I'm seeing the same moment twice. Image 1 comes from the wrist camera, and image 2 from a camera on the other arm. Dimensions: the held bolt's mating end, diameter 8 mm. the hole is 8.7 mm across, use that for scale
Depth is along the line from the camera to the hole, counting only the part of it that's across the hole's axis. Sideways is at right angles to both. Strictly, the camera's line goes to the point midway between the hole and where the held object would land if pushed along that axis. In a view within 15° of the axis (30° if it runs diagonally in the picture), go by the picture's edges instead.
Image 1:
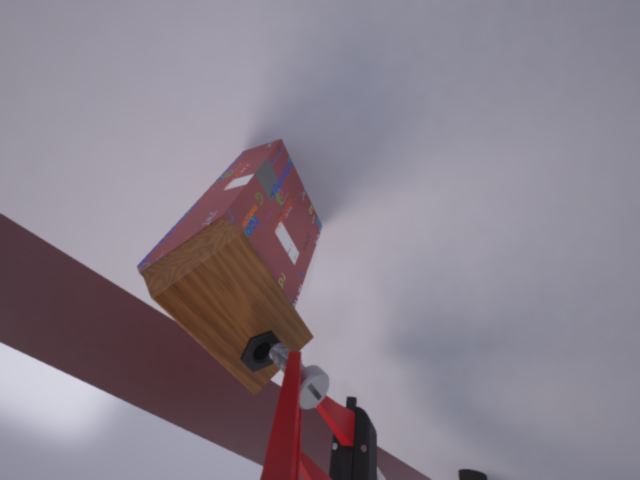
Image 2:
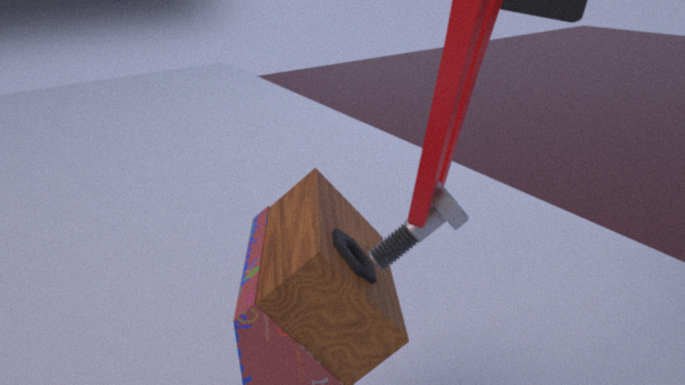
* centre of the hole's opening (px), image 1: (263, 352)
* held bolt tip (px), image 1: (277, 351)
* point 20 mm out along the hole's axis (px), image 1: (285, 381)
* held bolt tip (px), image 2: (375, 261)
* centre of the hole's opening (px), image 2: (357, 253)
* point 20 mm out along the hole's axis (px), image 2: (408, 211)
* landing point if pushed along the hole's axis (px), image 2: (368, 267)
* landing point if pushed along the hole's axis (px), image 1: (273, 347)
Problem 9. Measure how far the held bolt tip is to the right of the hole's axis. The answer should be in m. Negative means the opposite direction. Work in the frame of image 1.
0.0049
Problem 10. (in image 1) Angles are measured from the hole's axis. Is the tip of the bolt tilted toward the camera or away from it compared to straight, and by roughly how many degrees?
Away from the camera, 3°
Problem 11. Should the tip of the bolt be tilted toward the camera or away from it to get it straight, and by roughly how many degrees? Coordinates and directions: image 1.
Toward the camera, 3°
